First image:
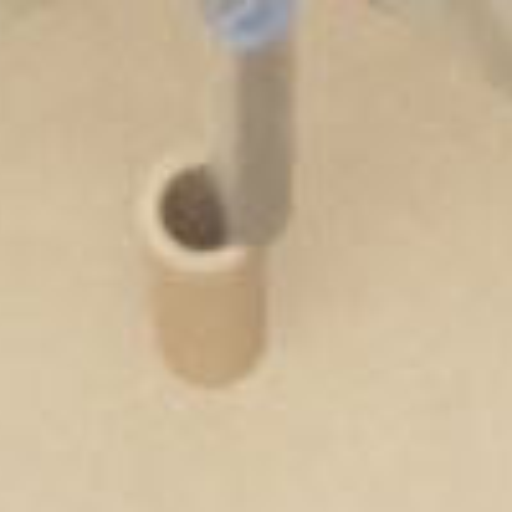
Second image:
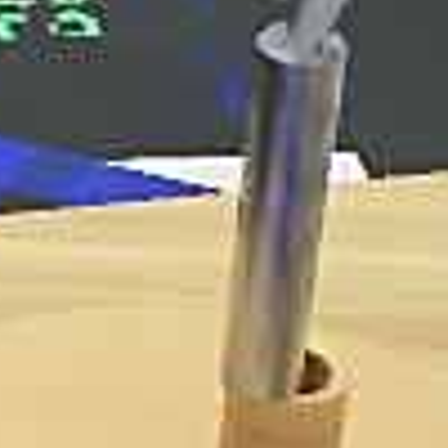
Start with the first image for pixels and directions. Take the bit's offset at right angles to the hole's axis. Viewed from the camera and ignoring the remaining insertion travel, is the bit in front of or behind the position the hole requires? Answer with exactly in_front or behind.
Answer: in_front

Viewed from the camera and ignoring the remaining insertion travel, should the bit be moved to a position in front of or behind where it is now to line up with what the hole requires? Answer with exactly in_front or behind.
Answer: behind

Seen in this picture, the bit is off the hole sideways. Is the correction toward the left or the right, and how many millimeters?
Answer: Toward the left, 3.8 mm
